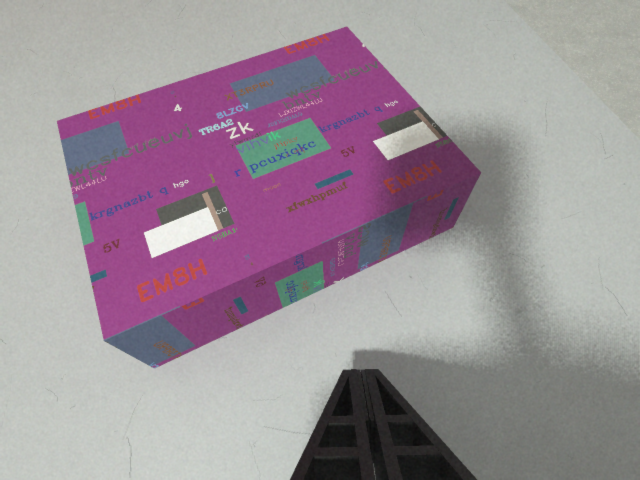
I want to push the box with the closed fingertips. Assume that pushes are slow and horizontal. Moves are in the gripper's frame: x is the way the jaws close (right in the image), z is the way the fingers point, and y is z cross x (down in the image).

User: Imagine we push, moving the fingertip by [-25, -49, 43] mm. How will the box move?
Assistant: It slides along with almost no turn.
